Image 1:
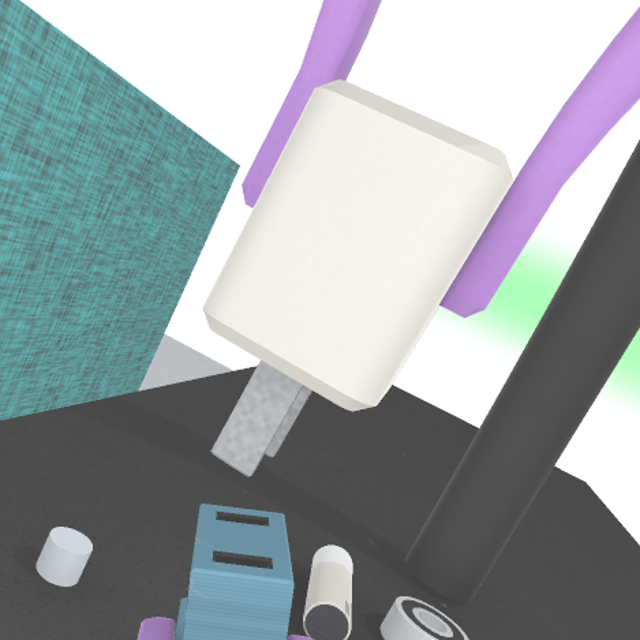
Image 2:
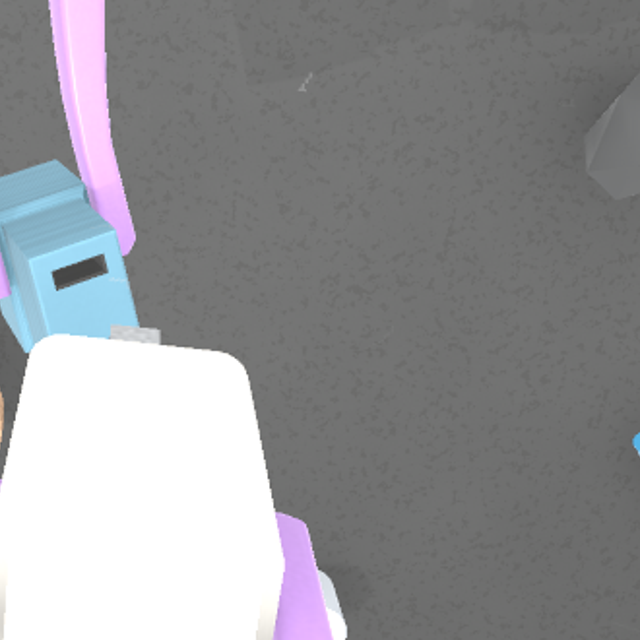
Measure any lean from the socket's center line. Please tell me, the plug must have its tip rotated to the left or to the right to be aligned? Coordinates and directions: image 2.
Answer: To the left.
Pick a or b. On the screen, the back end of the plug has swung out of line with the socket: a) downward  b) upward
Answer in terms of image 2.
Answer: a
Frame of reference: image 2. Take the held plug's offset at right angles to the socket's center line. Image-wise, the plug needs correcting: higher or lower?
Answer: Higher
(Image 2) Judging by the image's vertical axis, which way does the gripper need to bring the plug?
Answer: Up
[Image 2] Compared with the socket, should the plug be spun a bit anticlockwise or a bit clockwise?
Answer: anticlockwise
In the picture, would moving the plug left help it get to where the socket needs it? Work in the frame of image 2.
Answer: Yes
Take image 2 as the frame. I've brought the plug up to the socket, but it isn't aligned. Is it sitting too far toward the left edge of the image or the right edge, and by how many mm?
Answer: The right edge, 2.2 mm
